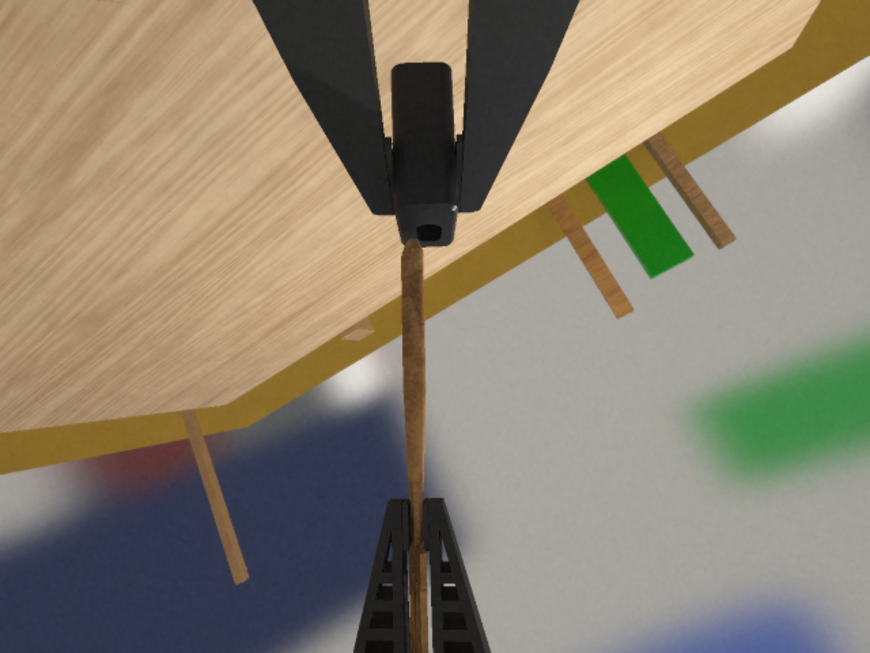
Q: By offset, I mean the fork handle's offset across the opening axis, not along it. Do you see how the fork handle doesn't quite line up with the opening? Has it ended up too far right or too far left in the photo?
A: It's ended up too far left.
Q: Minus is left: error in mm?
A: -6.0 mm
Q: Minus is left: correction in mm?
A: 6.0 mm
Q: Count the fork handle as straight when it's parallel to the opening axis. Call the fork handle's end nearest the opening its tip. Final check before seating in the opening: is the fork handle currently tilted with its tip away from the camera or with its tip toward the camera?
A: It is tilted with its tip 2° toward the camera.
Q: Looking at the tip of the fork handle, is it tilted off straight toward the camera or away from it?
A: Toward
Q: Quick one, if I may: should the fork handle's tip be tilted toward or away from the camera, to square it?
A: Away
